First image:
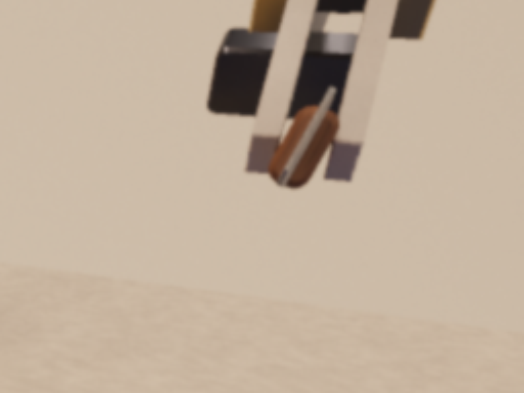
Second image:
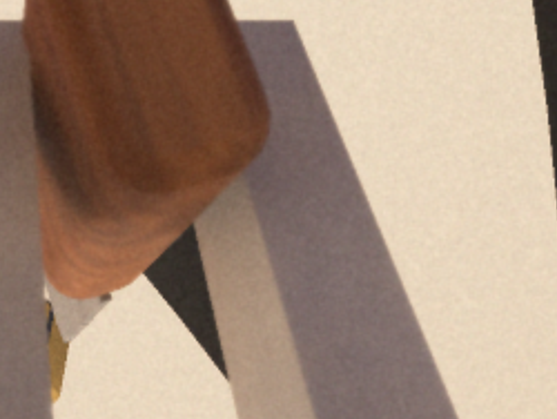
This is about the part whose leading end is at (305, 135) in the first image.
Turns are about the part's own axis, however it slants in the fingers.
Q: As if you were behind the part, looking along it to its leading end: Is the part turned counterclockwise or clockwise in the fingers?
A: counterclockwise
